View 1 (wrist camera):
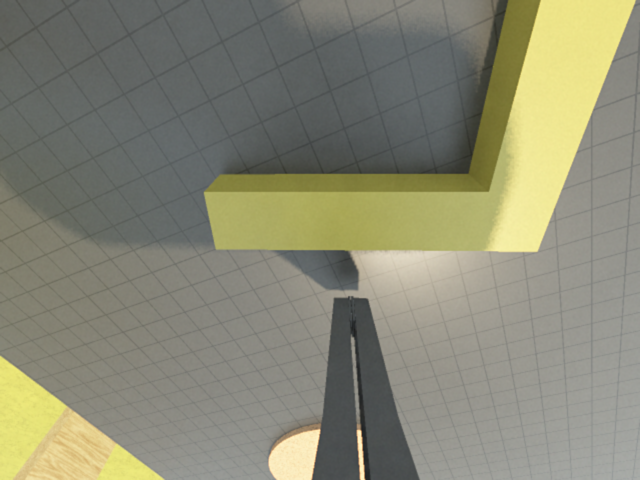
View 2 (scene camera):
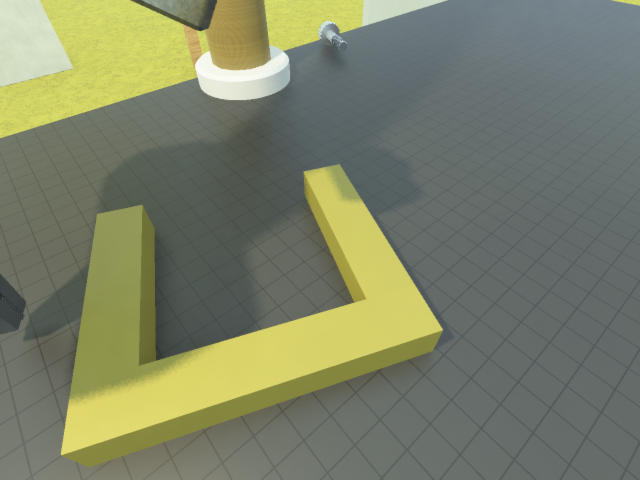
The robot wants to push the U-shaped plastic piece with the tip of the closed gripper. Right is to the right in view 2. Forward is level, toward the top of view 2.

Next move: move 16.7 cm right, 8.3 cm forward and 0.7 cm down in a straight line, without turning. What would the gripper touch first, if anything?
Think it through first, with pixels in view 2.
Path of the gripper's tip: (11, 320) to (366, 206)
Height above the table: 1.1 cm to 0.4 cm
After 3.0 cm, a finger hits the U-shaped plastic piece at (89, 270).
Answer: The U-shaped plastic piece
